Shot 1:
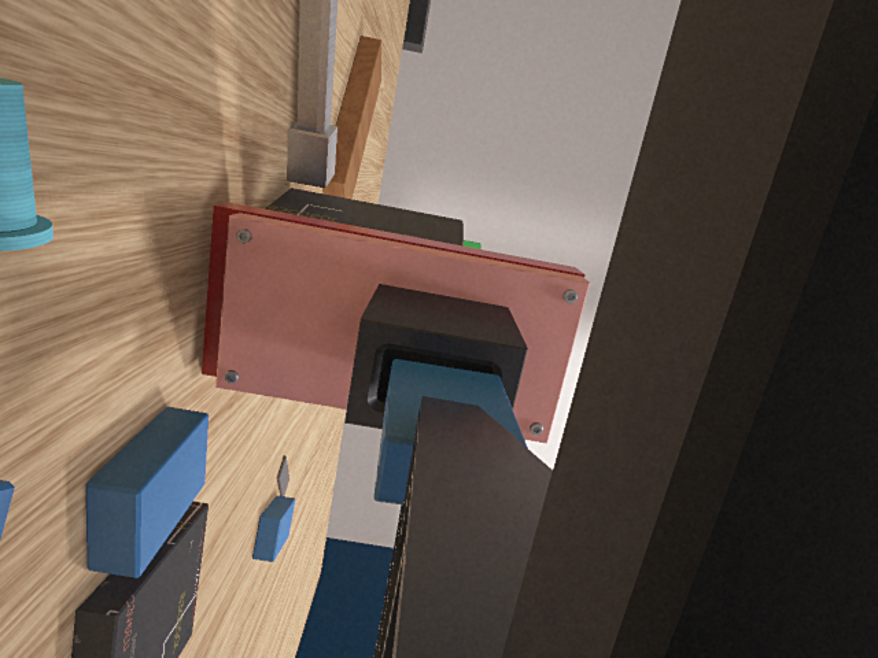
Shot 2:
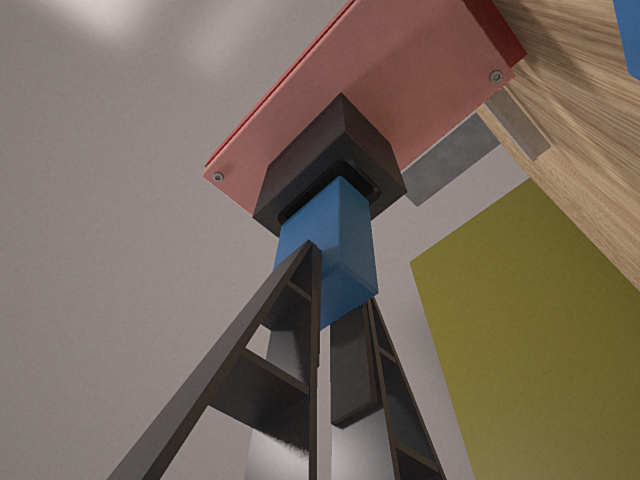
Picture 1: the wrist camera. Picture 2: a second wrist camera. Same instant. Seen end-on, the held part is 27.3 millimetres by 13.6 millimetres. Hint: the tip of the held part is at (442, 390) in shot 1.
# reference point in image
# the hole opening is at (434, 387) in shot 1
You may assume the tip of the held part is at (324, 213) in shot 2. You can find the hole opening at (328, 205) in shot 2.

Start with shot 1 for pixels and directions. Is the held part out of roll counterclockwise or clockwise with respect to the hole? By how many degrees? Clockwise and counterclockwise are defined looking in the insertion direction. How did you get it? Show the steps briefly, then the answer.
Across its tip, its midline runs from (392, 383) to (491, 398)
Matched to the hole, that would run from (392, 383) to (491, 398)
So it's rolled about 0°
So: 0°

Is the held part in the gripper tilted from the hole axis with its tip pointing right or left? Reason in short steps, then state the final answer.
Tip at (442, 390)
10 mm back along its center line: (444, 407)
If it were straight, that would be at (442, 407)
The difference has a component of 2.0 px right
At about 4.22 px/mm, that's 2.0 / 4.22 = 0.5 mm
Its back end leans asin(0.5 / 10) = 3° that way, so its tip points left
So: left
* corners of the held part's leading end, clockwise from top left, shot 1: (396, 361), (495, 377), (486, 418), (388, 404)
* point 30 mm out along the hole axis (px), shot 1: (432, 444)
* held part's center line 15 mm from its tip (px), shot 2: (322, 240)
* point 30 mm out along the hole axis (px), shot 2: (328, 262)
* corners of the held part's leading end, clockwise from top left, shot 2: (284, 224), (339, 177), (365, 200), (310, 244)
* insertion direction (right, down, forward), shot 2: [0.01, -0.56, 0.83]
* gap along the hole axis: 2.0 mm
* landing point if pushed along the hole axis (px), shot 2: (324, 210)
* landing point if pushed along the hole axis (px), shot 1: (442, 387)

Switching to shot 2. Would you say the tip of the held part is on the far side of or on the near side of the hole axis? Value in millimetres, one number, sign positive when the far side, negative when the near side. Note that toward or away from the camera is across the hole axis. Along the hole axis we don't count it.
+1.6
